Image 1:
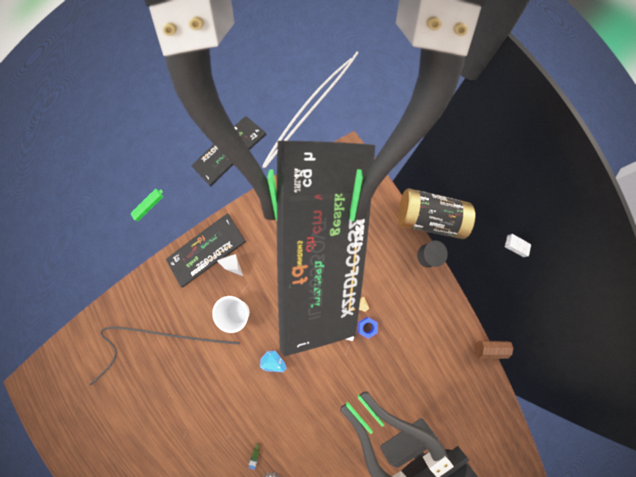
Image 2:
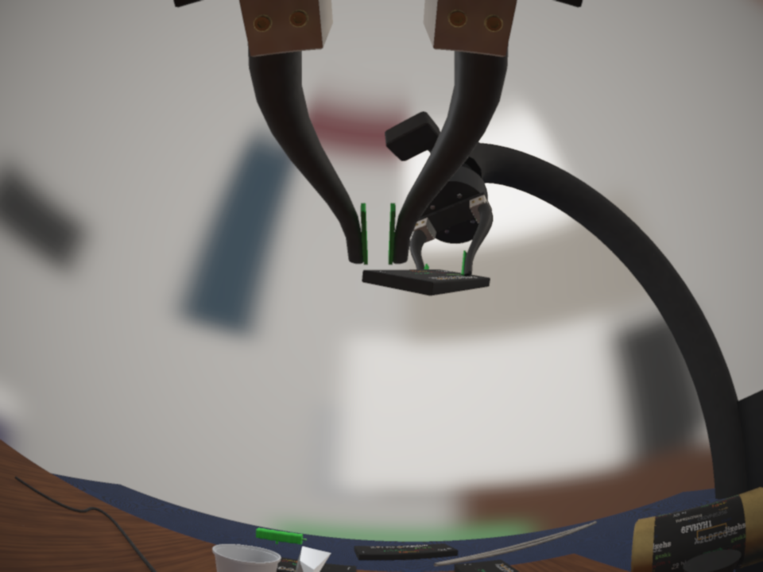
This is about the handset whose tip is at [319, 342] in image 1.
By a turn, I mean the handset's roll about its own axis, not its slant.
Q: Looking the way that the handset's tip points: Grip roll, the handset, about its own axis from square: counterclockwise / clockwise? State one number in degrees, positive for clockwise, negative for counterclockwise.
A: -25.6

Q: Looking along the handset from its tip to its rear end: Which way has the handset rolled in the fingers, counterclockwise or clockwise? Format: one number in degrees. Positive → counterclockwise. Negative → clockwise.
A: -25.6

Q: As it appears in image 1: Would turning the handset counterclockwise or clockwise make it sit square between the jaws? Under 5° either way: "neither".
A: Clockwise
